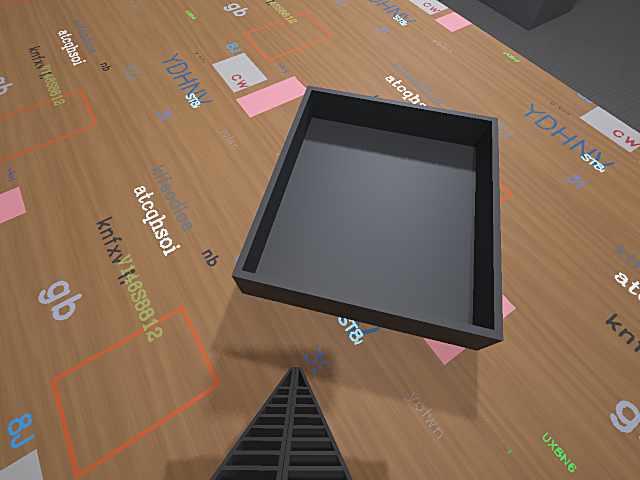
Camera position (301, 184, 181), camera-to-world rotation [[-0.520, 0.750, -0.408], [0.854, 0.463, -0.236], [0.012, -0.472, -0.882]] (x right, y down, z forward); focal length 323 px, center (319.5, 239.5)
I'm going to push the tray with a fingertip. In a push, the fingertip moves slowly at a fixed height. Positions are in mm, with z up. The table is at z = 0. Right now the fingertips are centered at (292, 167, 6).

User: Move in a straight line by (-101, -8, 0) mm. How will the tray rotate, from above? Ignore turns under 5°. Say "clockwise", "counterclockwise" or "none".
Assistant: none

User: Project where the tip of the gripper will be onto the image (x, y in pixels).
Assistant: (372, 221)

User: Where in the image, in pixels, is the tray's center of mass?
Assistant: (378, 204)
